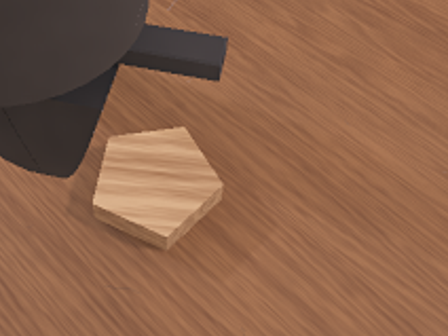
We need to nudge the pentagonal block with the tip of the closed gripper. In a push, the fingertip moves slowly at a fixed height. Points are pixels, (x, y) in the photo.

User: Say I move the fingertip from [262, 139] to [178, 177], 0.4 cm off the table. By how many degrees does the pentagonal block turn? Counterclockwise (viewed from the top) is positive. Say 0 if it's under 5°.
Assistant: 0
